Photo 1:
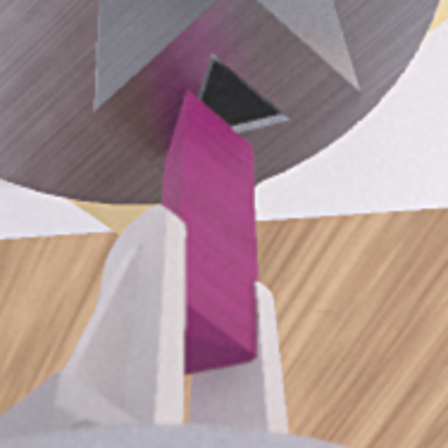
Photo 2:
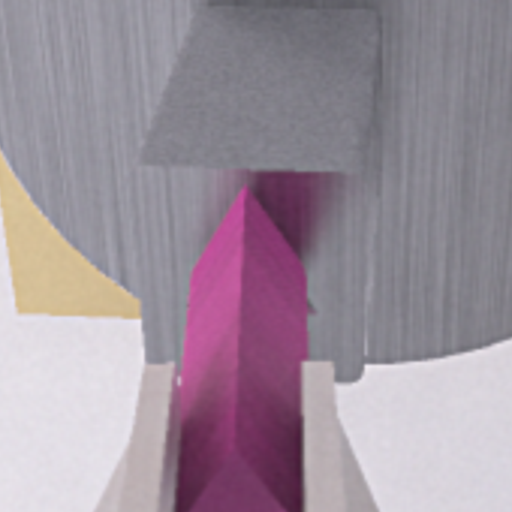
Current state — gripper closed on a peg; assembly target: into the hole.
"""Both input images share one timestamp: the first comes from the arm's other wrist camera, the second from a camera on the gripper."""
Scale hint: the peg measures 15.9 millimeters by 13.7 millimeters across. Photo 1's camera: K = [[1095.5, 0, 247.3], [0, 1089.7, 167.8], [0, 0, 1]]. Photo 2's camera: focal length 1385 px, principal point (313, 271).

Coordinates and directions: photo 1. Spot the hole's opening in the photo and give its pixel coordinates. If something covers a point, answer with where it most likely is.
(228, 107)
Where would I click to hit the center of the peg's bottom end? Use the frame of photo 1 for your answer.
(201, 134)
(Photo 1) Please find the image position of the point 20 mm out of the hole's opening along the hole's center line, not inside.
(238, 179)
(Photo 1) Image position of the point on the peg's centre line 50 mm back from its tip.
(195, 329)
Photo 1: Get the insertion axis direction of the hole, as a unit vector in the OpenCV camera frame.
[-0.09, -0.61, 0.79]
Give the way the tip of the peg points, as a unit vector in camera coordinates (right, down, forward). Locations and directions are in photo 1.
[-0.02, -0.55, 0.84]
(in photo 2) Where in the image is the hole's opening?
(250, 279)
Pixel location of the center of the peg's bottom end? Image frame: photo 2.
(247, 242)
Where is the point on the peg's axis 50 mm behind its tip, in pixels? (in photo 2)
(238, 493)
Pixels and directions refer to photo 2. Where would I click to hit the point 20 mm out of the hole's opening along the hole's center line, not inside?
(231, 365)
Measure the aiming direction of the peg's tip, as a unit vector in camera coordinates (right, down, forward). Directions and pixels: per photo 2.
[-0.02, -0.55, 0.84]
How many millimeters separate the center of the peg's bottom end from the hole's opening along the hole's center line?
1.0 mm
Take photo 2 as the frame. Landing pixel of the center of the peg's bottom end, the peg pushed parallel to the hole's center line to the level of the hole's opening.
(248, 238)
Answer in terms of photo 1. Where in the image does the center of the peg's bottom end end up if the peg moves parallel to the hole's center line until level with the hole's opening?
(201, 130)
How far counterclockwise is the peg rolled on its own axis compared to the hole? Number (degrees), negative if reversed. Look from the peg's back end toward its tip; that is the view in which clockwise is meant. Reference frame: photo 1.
0
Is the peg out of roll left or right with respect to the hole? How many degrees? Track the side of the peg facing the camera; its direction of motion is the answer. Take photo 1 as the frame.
0°
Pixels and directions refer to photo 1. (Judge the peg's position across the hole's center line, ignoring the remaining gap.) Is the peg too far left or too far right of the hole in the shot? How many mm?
Left, 5.1 mm
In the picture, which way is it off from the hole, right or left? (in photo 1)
left
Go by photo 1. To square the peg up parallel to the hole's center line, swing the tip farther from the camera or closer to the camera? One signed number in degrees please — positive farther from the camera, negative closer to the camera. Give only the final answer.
-5
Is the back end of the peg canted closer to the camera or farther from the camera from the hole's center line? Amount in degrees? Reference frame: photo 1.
Closer, 5°
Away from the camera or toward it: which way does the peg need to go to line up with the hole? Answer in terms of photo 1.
toward
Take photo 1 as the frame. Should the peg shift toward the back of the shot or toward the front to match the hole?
Toward the front
